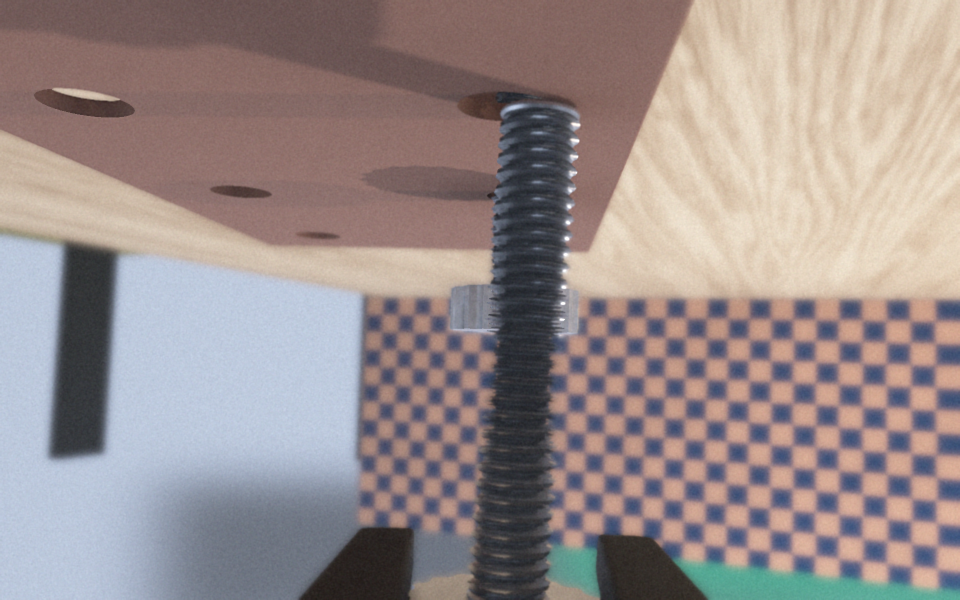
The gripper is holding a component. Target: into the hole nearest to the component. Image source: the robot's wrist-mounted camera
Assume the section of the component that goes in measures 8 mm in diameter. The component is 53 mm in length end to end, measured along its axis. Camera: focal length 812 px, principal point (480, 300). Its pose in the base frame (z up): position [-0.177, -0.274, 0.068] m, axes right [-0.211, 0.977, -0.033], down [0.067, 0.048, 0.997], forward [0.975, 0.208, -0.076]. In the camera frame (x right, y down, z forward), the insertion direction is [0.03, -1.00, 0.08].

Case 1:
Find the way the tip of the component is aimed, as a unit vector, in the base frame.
[-0.01, 0.04, -1.00]

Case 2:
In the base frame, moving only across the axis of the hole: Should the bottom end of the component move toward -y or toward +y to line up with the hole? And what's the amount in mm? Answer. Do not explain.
-y, 3.4 mm

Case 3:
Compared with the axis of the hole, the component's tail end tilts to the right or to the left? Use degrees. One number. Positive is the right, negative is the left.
-2.2

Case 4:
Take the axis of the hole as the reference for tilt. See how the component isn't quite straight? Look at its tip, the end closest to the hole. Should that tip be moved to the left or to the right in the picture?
Left

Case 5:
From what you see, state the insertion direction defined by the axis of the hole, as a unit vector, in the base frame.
[0.00, 0.00, -1.00]
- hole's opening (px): (504, 107)
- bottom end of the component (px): (540, 111)
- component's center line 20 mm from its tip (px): (526, 315)
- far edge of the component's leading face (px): (539, 122)
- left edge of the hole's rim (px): (457, 106)
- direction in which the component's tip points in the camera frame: [0.07, -0.99, 0.08]

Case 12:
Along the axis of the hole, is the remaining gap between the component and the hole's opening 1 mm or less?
yes
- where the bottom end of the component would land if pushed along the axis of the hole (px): (540, 108)
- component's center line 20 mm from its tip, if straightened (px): (534, 316)
